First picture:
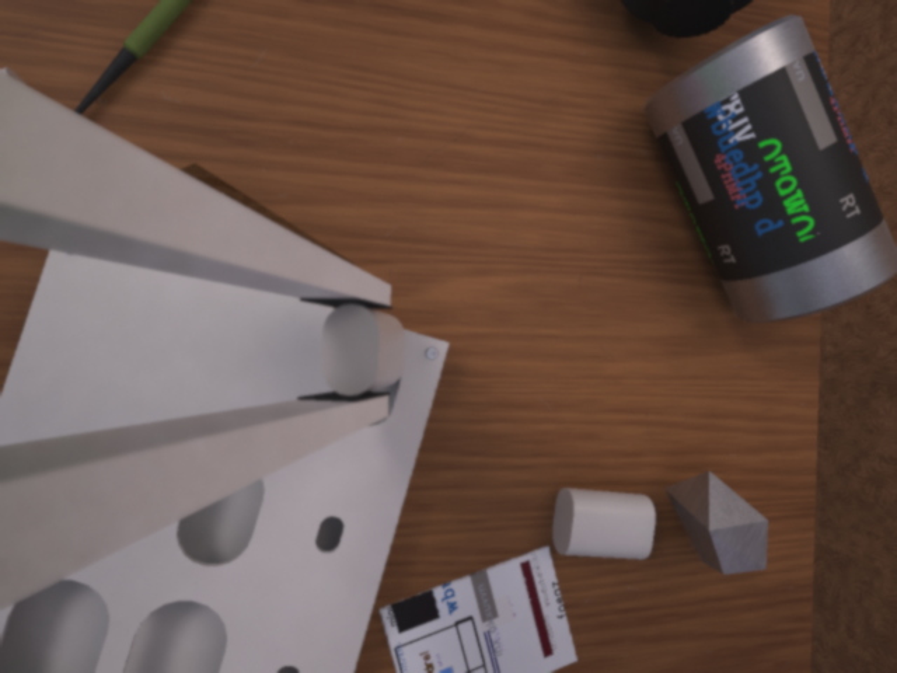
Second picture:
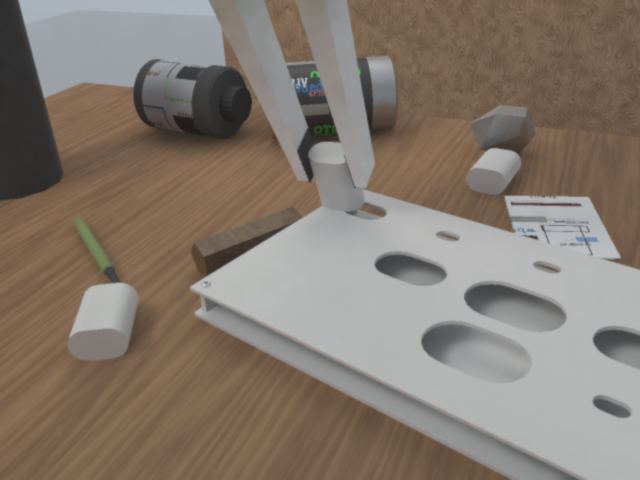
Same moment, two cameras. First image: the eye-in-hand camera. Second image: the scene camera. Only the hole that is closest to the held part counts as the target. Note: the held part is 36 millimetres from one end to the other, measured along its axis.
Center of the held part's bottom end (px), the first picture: (381, 350)
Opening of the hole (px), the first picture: (372, 389)
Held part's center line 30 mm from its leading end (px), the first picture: (356, 349)
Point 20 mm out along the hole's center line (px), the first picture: (377, 396)
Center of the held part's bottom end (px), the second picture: (342, 200)
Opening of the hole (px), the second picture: (364, 210)
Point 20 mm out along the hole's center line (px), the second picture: (364, 177)
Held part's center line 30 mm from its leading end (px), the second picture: (333, 160)
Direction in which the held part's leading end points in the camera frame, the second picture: [0.20, 0.66, 0.72]
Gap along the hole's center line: 3.1 mm
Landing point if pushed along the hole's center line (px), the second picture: (343, 204)
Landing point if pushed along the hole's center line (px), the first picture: (380, 350)
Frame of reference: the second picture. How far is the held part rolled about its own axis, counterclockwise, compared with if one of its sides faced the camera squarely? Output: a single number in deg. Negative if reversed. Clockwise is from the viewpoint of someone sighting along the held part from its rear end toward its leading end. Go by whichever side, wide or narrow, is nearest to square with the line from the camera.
-29
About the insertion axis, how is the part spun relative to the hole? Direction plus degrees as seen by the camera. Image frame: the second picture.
CCW 15°
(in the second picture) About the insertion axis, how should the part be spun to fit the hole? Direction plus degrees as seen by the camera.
CW 15°
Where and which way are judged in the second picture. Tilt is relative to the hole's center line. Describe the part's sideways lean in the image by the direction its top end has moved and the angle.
Left, 8°
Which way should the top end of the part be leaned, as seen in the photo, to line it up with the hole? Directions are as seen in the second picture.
Right
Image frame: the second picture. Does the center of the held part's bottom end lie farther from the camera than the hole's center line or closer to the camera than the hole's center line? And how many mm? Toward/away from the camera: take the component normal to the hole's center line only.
Farther, 7.3 mm
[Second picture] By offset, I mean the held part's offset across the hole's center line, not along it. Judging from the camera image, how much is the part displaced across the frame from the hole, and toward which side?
12.3 mm toward the left
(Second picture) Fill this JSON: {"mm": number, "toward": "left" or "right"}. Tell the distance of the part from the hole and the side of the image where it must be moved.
{"mm": 12.3, "toward": "right"}
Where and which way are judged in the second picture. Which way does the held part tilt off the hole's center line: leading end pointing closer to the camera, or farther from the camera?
Farther
